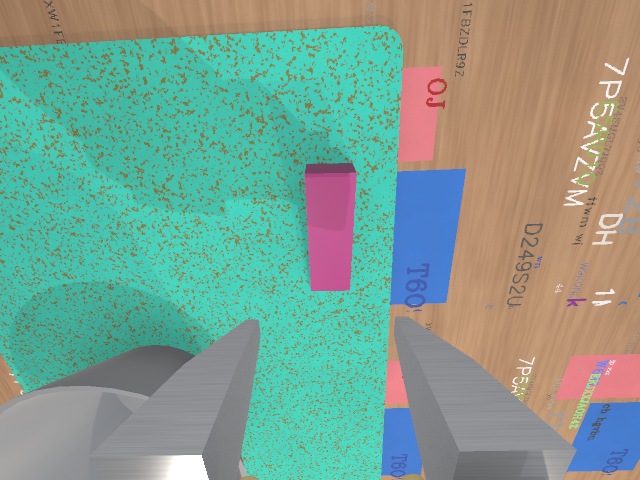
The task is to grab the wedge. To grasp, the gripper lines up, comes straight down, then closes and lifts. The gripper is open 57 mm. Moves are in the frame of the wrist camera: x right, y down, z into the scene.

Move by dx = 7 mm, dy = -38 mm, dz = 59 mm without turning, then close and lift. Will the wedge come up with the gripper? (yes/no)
yes

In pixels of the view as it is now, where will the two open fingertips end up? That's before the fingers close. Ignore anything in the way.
(289, 238) and (383, 235)

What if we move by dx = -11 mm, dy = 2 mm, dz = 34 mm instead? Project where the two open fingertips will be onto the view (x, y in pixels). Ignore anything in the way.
(250, 312) and (358, 310)

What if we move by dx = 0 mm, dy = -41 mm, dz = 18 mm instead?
(266, 232) and (385, 229)
